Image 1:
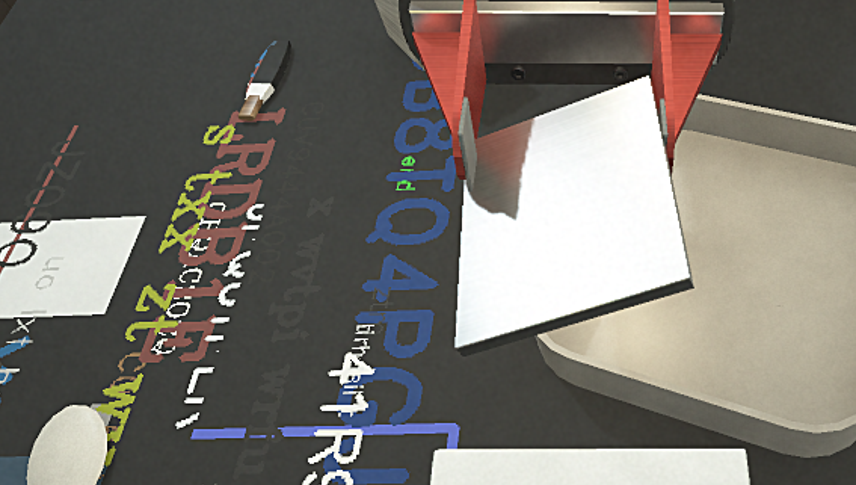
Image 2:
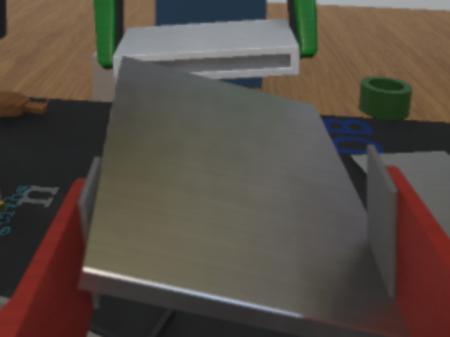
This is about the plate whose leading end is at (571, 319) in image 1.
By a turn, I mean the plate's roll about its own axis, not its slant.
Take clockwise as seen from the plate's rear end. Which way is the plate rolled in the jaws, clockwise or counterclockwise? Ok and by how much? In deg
Clockwise, 21°

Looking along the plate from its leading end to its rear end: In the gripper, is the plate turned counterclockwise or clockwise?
Counterclockwise

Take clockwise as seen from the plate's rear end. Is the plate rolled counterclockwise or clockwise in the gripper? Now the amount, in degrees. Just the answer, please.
Clockwise, 21°

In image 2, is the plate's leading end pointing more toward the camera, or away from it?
Away
